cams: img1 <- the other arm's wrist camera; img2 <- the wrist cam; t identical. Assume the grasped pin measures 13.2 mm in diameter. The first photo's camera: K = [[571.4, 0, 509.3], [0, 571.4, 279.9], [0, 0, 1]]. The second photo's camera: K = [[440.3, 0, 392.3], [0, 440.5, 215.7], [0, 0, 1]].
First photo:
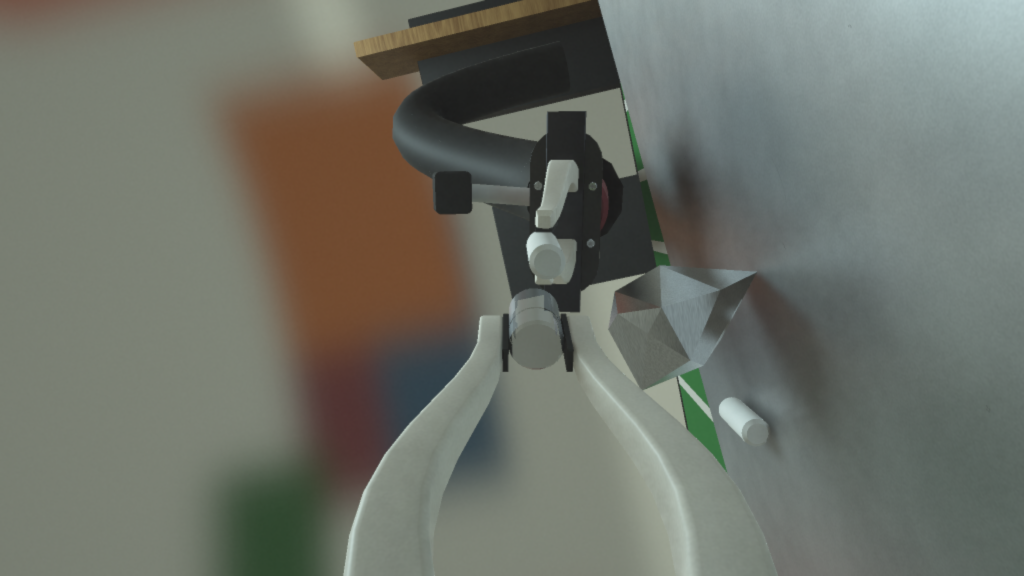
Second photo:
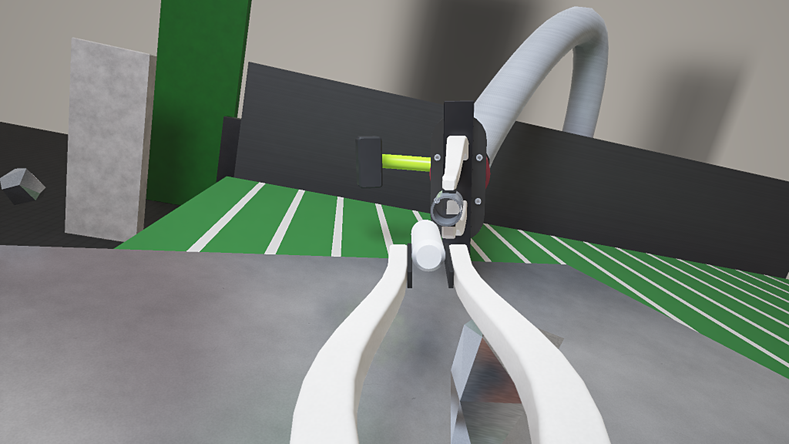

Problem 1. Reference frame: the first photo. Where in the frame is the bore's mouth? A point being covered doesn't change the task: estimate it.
(533, 311)
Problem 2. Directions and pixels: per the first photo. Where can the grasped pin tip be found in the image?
(547, 262)
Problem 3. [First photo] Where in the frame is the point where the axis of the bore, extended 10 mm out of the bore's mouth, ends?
(532, 298)
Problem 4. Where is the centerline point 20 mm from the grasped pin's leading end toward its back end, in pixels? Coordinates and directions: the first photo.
(544, 252)
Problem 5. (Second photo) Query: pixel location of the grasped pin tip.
(425, 232)
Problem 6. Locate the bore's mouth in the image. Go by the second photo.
(446, 211)
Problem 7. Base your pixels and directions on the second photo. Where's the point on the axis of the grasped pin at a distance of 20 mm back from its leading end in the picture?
(426, 244)
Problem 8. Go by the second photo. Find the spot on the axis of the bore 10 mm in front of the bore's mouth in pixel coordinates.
(445, 215)
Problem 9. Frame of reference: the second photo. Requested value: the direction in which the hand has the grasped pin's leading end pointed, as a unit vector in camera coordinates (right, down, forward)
[0.03, -0.22, 0.98]
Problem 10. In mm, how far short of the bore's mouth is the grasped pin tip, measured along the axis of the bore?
23.2 mm
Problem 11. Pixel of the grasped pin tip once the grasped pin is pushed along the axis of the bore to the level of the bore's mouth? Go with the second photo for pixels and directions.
(430, 221)
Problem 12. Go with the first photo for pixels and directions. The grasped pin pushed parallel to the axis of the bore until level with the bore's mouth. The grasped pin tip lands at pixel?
(552, 287)
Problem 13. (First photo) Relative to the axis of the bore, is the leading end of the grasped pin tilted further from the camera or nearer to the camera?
nearer
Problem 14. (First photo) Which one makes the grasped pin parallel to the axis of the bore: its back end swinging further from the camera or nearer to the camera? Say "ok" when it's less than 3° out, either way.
nearer
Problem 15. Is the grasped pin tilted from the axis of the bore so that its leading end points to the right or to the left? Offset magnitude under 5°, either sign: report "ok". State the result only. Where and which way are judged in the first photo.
ok
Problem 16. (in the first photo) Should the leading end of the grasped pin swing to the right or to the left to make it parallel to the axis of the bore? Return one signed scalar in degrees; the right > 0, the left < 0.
-1
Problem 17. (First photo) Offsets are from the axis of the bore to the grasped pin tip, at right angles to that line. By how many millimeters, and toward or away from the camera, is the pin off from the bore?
7.4 mm toward the camera.
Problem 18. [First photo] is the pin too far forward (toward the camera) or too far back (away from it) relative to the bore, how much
too far forward, 7.4 mm
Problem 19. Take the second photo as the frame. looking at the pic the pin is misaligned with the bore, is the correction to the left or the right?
to the right
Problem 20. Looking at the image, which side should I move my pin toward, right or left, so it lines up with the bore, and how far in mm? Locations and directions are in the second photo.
Right, 8.2 mm
